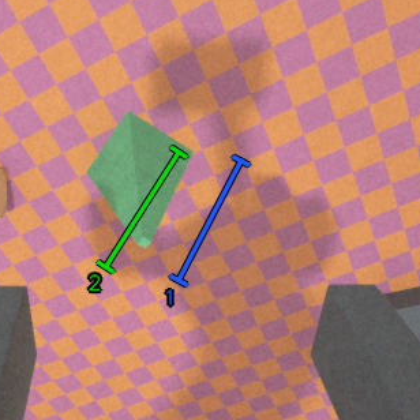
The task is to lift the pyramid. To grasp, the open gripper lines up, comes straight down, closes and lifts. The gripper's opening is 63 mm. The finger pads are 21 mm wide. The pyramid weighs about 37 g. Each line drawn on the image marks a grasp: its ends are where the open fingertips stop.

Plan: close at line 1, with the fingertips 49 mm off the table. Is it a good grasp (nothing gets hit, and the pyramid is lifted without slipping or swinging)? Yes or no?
No
